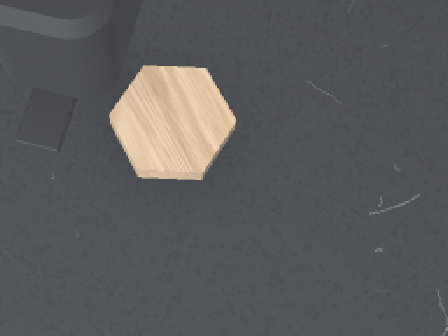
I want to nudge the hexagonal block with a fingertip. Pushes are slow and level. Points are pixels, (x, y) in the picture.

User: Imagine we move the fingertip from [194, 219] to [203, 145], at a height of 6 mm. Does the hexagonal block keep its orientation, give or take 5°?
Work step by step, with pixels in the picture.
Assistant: In the picture, it goes mostly up.
The center of mass is at [172, 122].
The push's line passes right of the center of mass.
Pushing up, right of the center of mass, turns it counterclockwise.
Answer: No.
